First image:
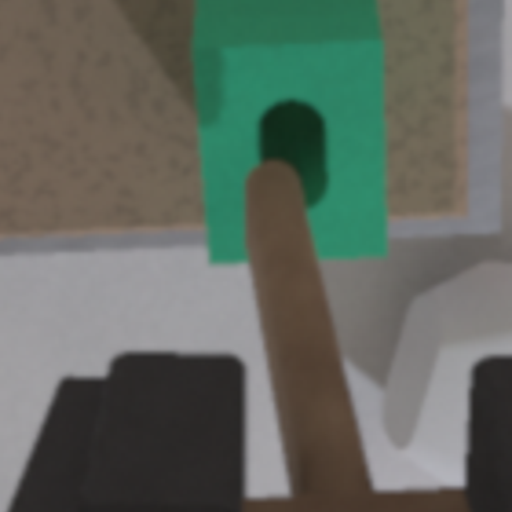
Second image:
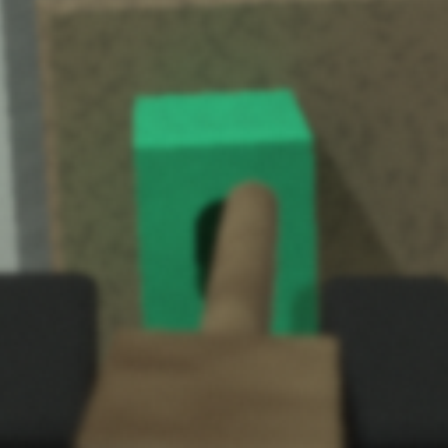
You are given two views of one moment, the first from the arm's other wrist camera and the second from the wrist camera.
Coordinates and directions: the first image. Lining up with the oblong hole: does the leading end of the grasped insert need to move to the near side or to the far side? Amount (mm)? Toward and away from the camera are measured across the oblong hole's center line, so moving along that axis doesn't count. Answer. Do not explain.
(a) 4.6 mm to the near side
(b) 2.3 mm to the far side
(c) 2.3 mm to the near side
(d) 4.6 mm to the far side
c
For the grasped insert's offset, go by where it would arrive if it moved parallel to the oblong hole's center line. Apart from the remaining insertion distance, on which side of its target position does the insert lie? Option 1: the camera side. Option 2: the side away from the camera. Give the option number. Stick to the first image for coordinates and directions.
2
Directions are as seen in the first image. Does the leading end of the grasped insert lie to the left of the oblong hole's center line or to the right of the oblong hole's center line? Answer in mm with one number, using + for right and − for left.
-1.4
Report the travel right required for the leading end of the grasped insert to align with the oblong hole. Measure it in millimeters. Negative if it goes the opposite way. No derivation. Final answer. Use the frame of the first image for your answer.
1.4
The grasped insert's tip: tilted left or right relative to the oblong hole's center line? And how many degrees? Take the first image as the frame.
Left, 5.4 degrees
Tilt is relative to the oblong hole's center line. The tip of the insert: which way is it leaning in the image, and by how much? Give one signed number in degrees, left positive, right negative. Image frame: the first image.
5.4°
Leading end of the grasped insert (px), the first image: x=271, y=211
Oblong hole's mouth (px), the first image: x=293, y=156
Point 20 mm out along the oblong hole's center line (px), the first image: x=298, y=321
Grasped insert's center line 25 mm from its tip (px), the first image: x=319, y=441
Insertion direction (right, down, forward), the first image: [-0.01, -0.49, 0.87]
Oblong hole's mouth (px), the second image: x=227, y=255
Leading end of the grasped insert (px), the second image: x=251, y=234
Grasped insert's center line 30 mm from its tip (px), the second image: x=229, y=392
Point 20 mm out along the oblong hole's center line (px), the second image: x=244, y=351
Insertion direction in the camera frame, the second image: [0.00, -0.22, 0.97]
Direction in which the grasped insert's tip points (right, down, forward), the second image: [0.09, -0.22, 0.97]
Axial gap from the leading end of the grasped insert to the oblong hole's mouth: 3.1 mm
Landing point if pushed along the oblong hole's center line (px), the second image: x=248, y=222
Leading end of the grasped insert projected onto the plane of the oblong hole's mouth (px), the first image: x=271, y=188
